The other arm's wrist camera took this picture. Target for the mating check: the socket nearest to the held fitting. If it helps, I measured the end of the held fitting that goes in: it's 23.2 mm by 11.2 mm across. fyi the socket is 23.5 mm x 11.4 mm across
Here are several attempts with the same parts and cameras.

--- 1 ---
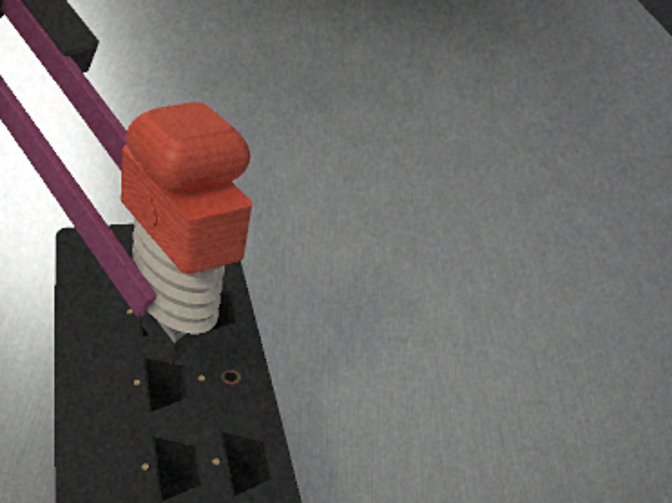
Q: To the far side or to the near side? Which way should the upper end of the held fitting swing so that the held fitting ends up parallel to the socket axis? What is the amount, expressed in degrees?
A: Near side, 1 degree
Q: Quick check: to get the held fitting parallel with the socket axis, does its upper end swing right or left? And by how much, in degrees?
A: Left, 3 degrees
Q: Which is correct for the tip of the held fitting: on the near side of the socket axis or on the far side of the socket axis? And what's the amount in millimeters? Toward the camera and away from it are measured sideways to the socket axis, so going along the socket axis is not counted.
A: Near side, 4.6 mm
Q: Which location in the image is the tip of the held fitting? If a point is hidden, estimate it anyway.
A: (169, 341)
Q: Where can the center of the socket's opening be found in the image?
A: (166, 381)
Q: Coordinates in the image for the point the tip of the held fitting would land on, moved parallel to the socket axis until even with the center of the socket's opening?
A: (168, 391)
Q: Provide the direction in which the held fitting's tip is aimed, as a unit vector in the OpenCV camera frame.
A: [-0.10, 0.67, 0.73]

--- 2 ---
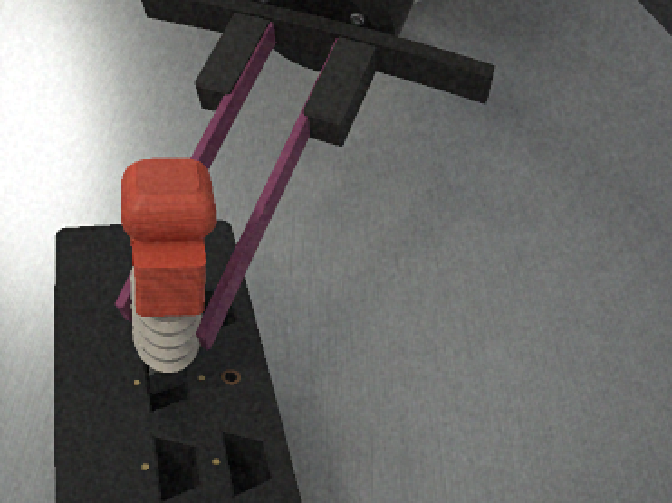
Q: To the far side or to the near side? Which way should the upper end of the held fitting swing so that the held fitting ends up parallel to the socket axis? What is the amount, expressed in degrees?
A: 0 degrees
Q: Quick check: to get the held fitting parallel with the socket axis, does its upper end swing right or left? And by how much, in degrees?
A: Right, 1 degree
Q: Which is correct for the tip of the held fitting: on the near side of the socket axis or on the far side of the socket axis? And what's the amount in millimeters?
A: 0.0 mm
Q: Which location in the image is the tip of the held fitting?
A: (166, 373)
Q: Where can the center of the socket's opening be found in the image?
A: (166, 381)
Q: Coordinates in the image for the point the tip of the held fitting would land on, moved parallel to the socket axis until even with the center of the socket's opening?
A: (166, 381)
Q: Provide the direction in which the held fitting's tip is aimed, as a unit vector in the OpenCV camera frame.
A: [-0.04, 0.66, 0.75]

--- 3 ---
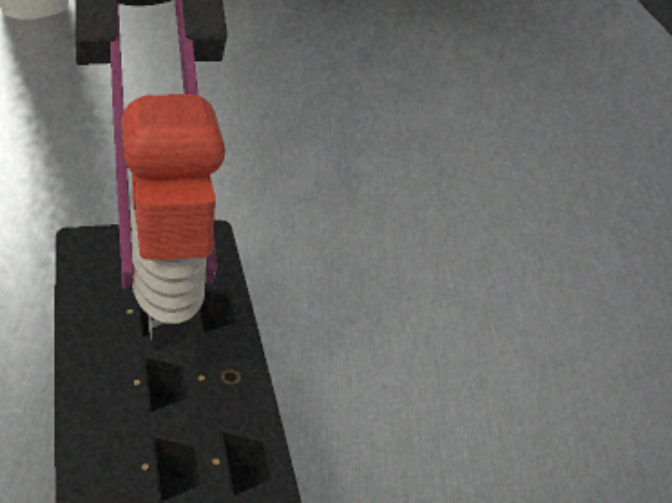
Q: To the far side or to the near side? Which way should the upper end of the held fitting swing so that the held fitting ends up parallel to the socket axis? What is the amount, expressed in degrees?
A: 0 degrees
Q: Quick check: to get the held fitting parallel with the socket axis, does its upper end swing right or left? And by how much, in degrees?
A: 0 degrees
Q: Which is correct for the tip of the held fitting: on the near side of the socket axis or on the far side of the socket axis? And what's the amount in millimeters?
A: 0.0 mm
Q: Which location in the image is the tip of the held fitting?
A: (167, 329)
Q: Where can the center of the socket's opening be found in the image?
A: (166, 381)
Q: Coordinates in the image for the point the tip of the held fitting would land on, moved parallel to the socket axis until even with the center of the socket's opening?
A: (166, 381)
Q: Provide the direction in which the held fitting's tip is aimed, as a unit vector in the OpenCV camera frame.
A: [-0.05, 0.66, 0.75]

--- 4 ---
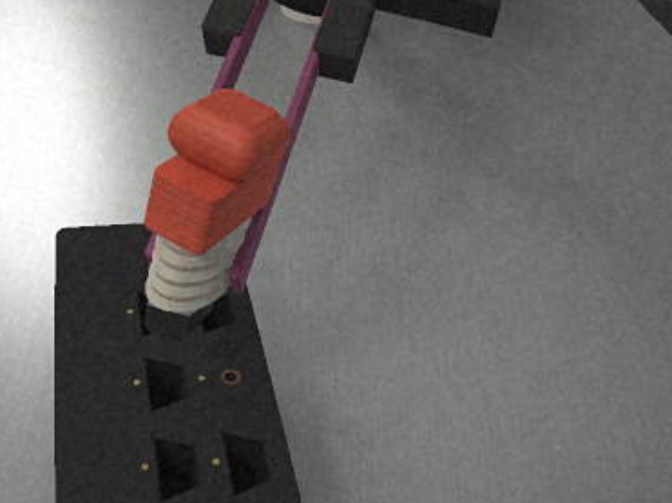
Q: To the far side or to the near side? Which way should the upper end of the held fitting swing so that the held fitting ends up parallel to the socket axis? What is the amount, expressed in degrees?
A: 0 degrees
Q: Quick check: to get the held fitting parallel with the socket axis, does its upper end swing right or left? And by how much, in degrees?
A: Left, 10 degrees
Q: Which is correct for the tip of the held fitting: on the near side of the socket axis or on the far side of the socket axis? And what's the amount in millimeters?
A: Near side, 0.1 mm
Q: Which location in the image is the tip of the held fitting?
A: (178, 324)
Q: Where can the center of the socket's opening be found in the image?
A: (166, 381)
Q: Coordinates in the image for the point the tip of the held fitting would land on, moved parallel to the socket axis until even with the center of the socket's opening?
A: (177, 381)
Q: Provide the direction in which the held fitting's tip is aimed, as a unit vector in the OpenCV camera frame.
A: [-0.21, 0.66, 0.72]

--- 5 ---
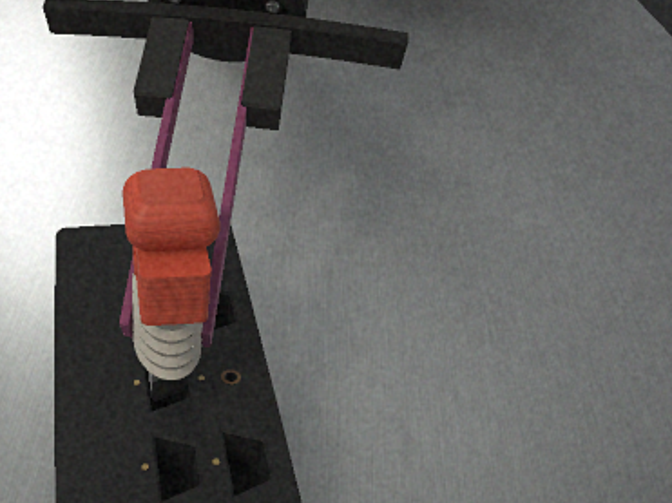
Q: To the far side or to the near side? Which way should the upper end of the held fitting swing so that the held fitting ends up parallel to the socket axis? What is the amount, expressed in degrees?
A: 0 degrees
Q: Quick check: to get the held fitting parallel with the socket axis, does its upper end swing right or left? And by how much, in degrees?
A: 0 degrees
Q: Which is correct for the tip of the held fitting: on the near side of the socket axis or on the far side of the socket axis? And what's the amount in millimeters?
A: Near side, 0.1 mm
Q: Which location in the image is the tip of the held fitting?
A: (166, 379)
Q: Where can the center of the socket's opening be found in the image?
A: (166, 381)
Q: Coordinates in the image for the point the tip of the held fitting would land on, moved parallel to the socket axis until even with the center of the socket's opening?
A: (166, 381)
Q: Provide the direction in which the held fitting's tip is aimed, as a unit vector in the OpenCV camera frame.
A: [-0.05, 0.66, 0.75]

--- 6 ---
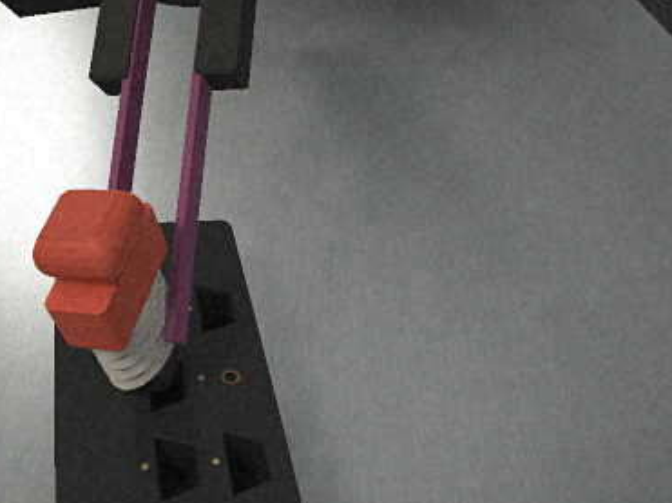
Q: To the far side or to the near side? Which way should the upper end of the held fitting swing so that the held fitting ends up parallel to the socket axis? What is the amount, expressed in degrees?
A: Far side, 10 degrees
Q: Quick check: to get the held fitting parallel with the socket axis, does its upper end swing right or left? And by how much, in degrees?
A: Right, 16 degrees
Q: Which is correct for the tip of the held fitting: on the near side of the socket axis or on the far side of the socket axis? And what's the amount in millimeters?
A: Near side, 0.4 mm
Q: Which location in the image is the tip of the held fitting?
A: (159, 373)
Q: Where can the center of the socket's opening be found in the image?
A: (166, 381)
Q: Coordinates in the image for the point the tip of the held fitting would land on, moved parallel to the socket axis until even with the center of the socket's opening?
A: (159, 381)
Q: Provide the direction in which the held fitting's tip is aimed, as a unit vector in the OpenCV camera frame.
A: [0.23, 0.51, 0.83]

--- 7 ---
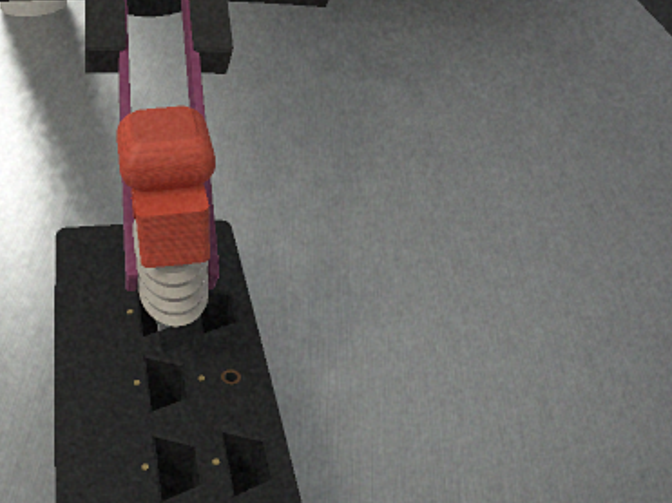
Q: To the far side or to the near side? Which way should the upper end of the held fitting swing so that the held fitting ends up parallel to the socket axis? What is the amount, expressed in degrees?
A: Far side, 1 degree
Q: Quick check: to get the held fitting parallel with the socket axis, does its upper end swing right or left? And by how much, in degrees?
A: Right, 4 degrees
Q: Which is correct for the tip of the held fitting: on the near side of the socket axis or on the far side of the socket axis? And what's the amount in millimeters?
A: Far side, 6.3 mm
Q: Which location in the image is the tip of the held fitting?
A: (176, 330)
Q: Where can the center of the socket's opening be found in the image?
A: (166, 381)
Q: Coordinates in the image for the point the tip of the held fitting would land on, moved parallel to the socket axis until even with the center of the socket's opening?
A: (175, 366)
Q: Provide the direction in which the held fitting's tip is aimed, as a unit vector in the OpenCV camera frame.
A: [0.02, 0.65, 0.76]

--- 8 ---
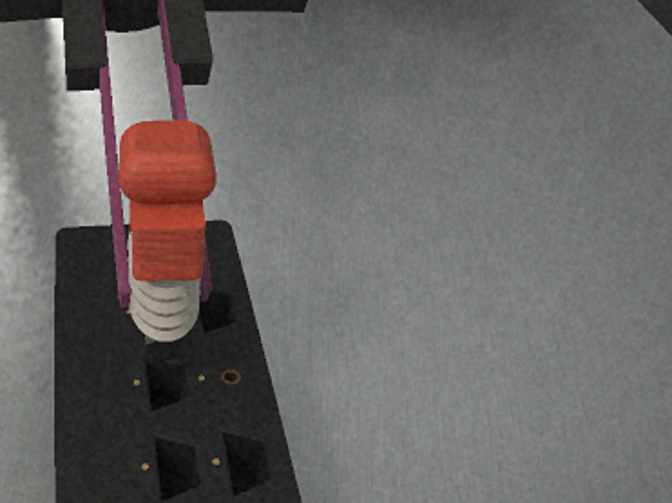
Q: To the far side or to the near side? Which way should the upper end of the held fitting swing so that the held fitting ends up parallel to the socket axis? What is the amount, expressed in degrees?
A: 0 degrees
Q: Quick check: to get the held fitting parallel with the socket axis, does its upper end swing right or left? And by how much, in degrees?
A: 0 degrees
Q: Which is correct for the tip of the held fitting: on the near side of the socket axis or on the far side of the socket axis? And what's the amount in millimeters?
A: Far side, 2.1 mm
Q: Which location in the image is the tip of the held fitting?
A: (163, 345)
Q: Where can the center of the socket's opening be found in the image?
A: (166, 381)
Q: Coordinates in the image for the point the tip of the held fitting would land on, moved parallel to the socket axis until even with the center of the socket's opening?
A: (163, 376)
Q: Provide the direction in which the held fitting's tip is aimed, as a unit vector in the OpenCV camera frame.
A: [-0.05, 0.66, 0.75]
